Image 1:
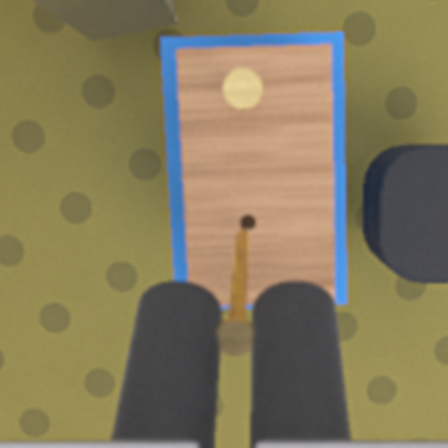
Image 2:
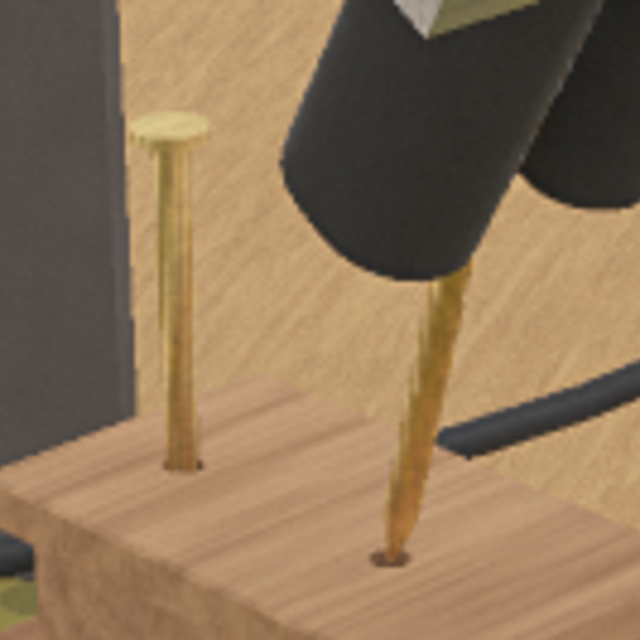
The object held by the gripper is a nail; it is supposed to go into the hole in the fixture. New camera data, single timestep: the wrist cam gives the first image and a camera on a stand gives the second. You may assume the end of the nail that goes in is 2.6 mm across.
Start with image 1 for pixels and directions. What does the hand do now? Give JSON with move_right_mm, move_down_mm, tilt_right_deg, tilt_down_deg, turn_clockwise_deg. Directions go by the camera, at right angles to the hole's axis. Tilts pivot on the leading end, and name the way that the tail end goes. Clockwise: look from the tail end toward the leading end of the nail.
{"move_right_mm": 0.9, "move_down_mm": -1.1, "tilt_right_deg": 1, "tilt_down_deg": -16, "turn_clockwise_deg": 0}
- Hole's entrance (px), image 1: (247, 222)
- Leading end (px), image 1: (243, 228)
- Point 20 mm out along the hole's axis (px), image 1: (248, 236)
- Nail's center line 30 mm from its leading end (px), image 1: (237, 306)
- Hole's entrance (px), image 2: (390, 558)
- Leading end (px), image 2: (391, 560)
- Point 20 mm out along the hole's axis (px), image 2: (389, 288)
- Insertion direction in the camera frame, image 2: [0.01, 0.81, 0.58]
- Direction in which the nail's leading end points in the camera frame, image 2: [-0.16, 0.66, 0.74]
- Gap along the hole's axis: 1 mm
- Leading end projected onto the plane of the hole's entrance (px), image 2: (391, 567)
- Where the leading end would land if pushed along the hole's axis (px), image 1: (243, 228)

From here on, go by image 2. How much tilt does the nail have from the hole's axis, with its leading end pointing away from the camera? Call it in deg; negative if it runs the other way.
13

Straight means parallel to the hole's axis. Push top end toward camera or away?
away
